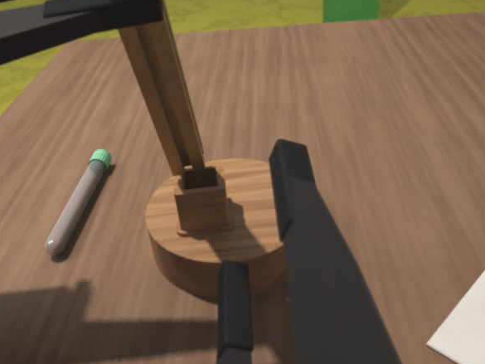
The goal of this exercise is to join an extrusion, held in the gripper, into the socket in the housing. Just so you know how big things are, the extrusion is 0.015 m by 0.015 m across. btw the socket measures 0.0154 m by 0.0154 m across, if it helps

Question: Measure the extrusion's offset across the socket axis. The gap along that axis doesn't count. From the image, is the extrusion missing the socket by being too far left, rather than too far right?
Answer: Yes
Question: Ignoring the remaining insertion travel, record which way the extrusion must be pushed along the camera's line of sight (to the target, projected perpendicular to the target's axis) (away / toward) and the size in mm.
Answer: Toward, 4.5 mm
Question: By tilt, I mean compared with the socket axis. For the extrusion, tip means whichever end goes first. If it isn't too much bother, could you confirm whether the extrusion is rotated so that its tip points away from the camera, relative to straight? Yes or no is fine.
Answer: Yes
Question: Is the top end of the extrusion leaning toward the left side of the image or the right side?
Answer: Left side
